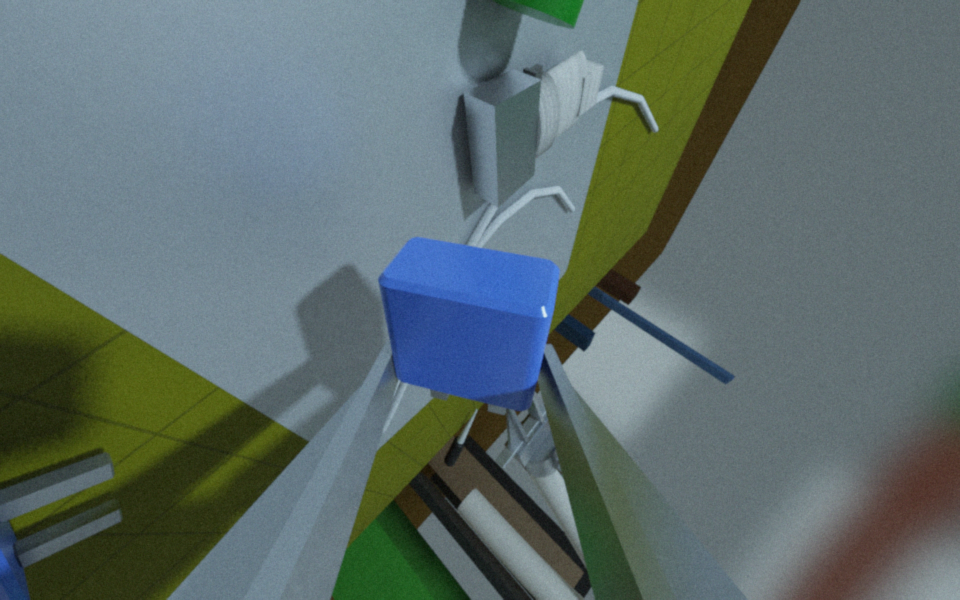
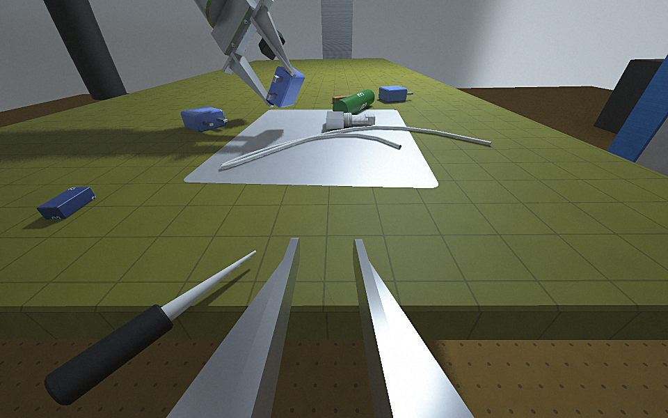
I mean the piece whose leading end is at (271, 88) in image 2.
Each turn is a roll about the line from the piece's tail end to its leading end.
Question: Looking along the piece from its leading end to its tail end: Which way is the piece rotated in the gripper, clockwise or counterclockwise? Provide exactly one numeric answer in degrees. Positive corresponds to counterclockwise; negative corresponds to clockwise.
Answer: 15
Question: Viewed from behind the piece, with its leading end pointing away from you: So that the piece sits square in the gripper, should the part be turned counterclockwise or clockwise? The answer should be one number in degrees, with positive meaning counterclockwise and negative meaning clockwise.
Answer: 15
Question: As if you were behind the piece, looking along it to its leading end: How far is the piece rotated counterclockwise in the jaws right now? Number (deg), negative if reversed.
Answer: -15
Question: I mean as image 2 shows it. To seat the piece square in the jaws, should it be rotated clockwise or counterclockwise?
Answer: clockwise
